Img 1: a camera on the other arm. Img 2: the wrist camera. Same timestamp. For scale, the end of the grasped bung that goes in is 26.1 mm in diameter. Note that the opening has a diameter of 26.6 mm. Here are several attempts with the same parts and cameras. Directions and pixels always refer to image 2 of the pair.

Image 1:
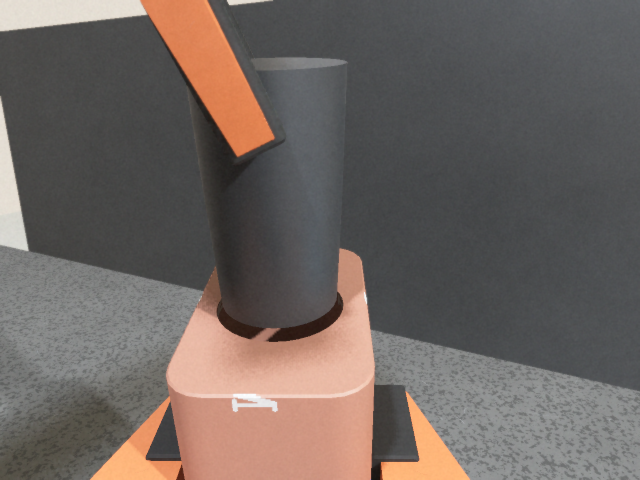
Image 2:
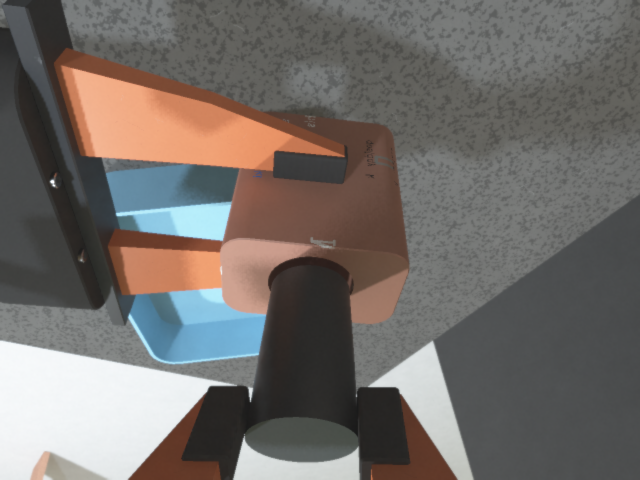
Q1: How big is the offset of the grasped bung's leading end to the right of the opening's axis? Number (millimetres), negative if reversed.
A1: 0.0

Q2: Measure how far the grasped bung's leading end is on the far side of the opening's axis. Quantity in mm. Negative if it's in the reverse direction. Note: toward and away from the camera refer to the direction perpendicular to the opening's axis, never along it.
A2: 0.0

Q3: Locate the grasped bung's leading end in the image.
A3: (310, 290)

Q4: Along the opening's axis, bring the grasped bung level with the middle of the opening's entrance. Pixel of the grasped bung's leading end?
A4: (310, 285)

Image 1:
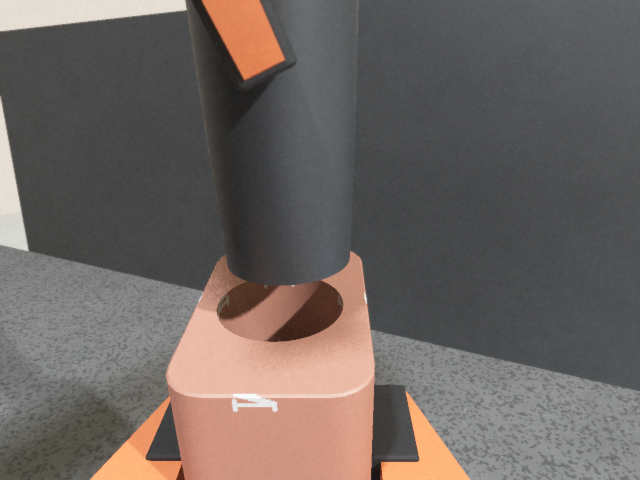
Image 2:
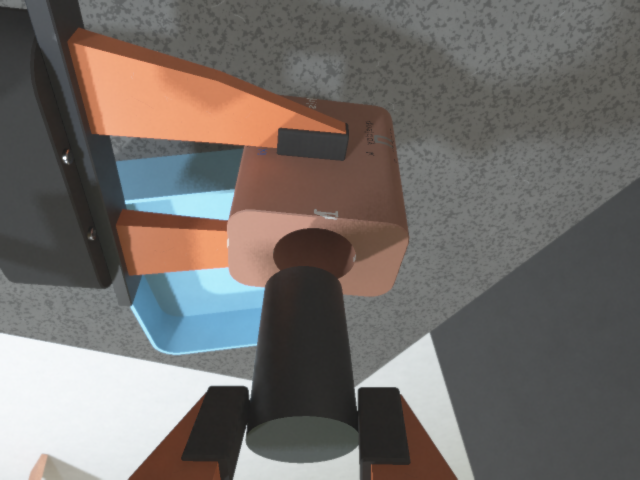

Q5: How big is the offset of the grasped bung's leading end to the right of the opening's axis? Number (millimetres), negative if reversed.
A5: -2.9

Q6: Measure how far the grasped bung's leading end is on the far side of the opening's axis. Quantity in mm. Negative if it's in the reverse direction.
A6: 2.3

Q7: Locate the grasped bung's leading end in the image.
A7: (303, 291)

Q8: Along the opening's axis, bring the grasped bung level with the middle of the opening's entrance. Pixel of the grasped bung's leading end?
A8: (305, 261)

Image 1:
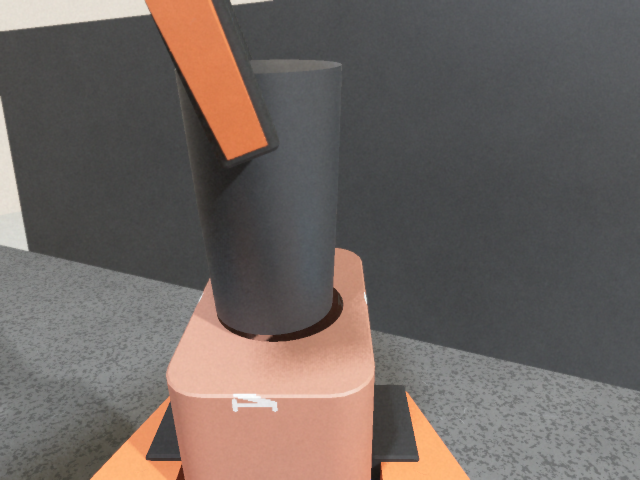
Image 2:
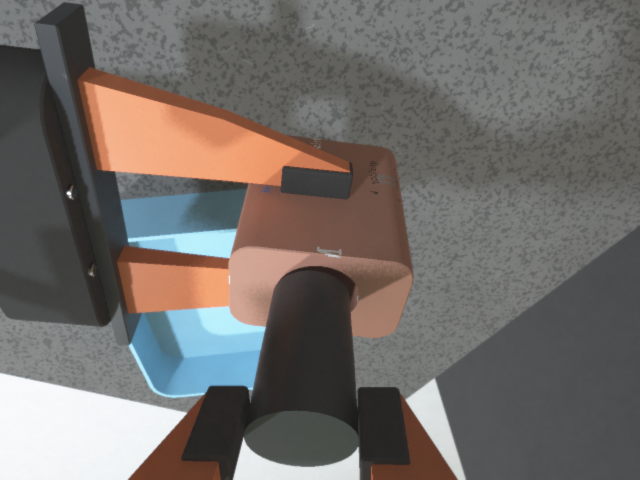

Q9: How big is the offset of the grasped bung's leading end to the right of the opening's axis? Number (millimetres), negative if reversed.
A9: -1.7

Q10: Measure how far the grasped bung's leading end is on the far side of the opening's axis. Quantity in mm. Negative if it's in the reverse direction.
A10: -1.1

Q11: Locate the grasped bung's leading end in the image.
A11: (311, 297)

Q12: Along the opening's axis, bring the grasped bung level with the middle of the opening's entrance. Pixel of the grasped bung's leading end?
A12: (311, 293)

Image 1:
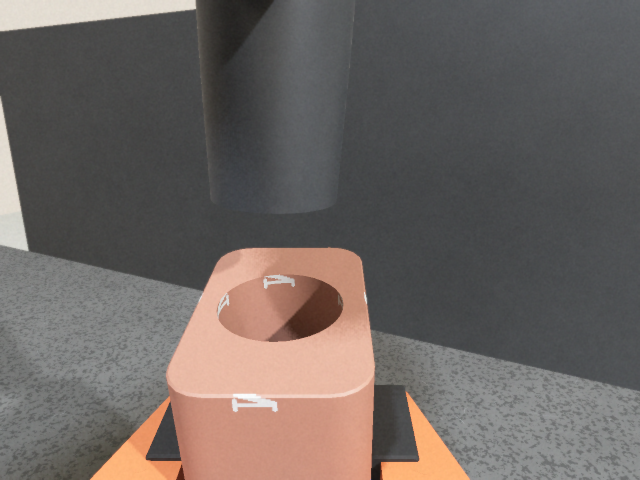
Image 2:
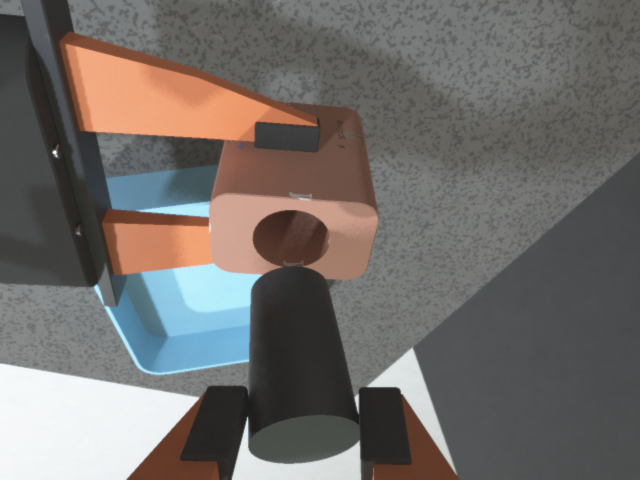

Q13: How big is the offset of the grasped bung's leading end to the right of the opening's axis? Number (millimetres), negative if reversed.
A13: 0.0

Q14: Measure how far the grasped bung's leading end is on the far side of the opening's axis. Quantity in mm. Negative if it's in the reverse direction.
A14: 0.0

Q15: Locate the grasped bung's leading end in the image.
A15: (289, 292)

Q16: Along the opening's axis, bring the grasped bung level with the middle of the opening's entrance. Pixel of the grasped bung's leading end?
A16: (291, 240)

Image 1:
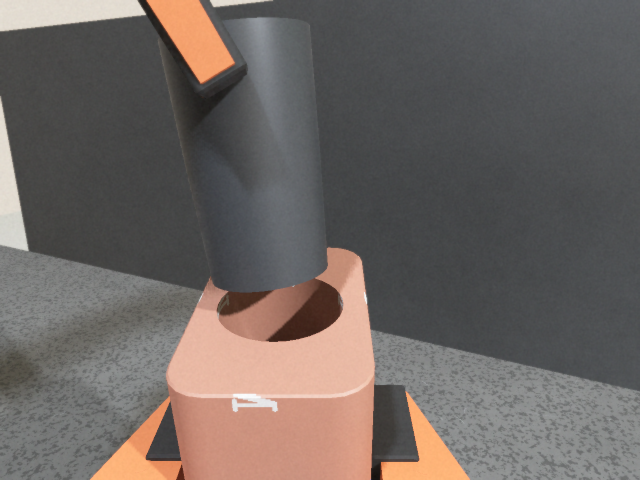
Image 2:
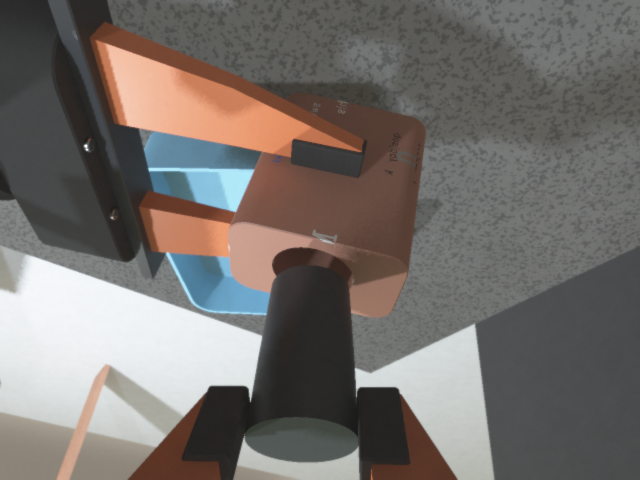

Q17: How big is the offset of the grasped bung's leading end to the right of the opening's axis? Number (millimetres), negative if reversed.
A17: 0.8

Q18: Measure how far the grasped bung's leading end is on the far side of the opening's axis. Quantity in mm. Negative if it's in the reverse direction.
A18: -1.8

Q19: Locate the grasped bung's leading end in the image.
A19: (310, 290)

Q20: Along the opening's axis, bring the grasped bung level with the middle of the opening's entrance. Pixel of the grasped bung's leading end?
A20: (315, 271)
